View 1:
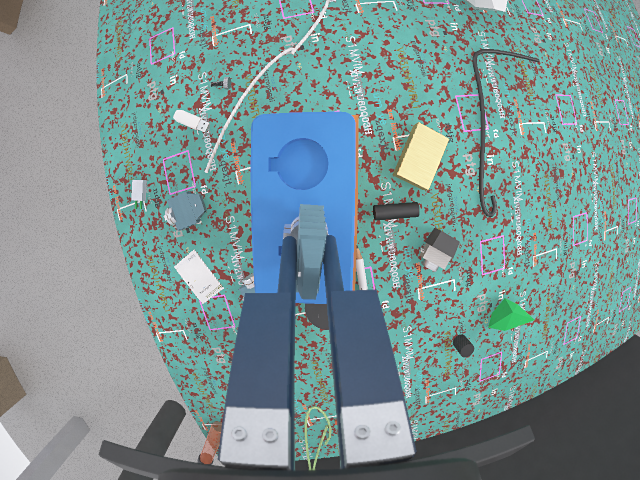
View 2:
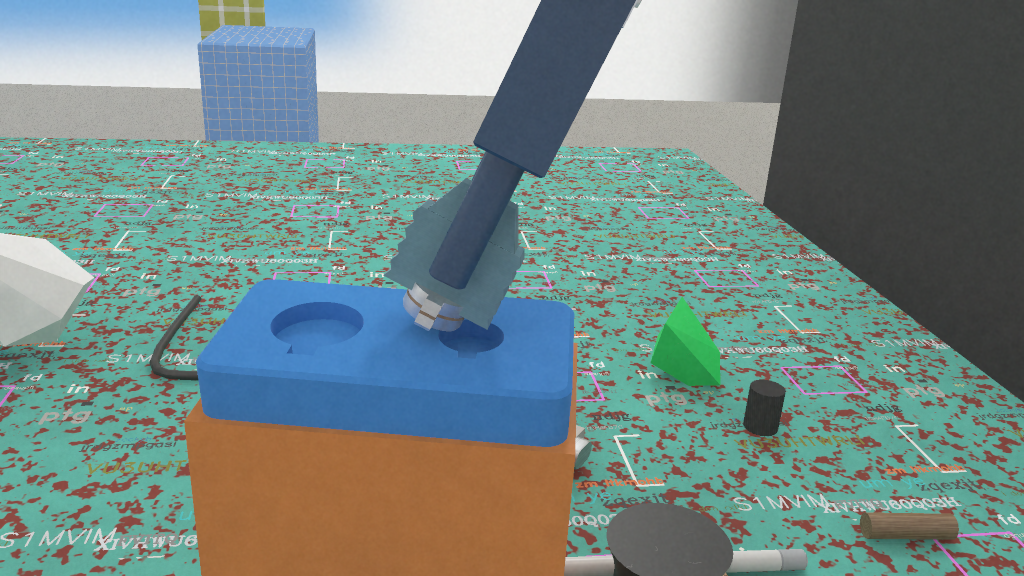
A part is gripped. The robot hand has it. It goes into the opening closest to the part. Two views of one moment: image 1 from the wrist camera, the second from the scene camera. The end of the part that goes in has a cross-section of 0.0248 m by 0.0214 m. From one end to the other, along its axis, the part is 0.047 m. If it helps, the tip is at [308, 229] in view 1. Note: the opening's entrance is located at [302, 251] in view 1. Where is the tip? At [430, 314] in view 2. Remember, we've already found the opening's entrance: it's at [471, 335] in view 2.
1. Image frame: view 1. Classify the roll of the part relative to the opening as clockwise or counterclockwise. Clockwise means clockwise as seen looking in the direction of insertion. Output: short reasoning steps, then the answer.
Across its tip, its midline runs from [288, 227] to [329, 230]
Matched to the opening, that would run from [288, 229] to [329, 228]
So it's rolled about 6° clockwise
So: clockwise
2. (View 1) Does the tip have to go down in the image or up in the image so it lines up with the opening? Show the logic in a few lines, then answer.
Tip at [308, 229], opening at [302, 251]
Gap along the axis ≈ 4.3 mm
Pushed straight in, it lands at [309, 228]
Its miss has a component of 23.8 px up in the image
Scale that way ≈ 1.65 px/mm
Offset = 23.8 / 1.65 = 14.4 mm
So: down
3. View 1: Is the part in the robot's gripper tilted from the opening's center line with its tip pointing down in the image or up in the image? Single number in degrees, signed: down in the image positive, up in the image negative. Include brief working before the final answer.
Tip at [308, 229]
30 mm back along its center line: [309, 261]
If it were straight, that would be at [301, 238]
The difference has a component of 23.8 px down in the image
At about 2.02 px/mm, that's 23.8 / 2.02 = 11.8 mm
Its rear end leans asin(11.8 / 30) = 23° that way, so its tip points up in the image
So: -23
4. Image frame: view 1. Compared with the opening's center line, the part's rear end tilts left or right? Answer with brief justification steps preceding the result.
Tip at [308, 229]
30 mm back along its center line: [309, 261]
If it were straight, that would be at [301, 238]
The difference has a component of 7.5 px right
At about 2.06 px/mm, that's 7.5 / 2.06 = 3.6 mm
Its rear end leans asin(3.6 / 30) = 7° that way, so its tip points left
So: right
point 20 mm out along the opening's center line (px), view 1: [296, 260]
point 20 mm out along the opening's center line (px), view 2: [473, 282]
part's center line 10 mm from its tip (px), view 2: [443, 289]
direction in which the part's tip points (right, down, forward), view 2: [-0.44, 0.84, 0.32]
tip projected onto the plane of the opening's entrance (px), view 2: [430, 325]
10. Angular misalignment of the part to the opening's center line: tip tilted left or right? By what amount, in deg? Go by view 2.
24 degrees left
